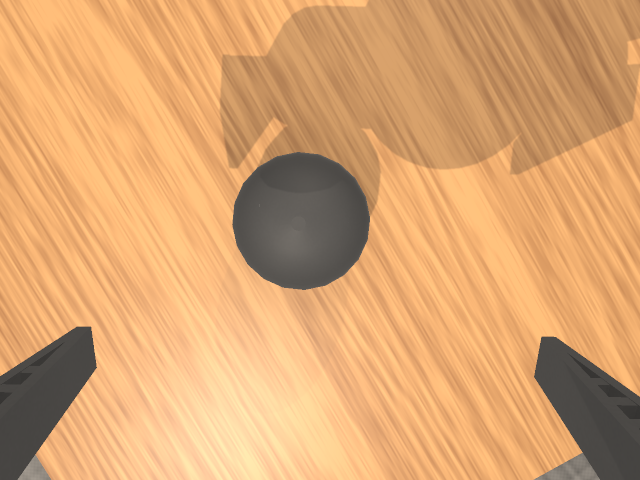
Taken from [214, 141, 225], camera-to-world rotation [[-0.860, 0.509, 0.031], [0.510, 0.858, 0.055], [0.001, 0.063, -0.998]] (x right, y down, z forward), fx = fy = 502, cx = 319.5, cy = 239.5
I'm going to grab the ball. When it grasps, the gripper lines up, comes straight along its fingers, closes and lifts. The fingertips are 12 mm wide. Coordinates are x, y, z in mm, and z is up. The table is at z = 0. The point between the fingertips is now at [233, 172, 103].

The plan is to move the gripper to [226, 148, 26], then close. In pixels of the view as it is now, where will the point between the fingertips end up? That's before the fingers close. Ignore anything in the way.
[302, 236]

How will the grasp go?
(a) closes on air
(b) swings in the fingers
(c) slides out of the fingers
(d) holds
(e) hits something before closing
d

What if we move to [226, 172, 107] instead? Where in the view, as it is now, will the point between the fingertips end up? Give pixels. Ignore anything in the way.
[342, 341]

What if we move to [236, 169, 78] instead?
[303, 325]

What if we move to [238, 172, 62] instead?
[304, 324]

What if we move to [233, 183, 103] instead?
[339, 391]

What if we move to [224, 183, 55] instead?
[356, 326]

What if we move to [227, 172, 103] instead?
[339, 338]

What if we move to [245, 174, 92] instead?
[283, 369]

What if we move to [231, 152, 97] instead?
[284, 276]
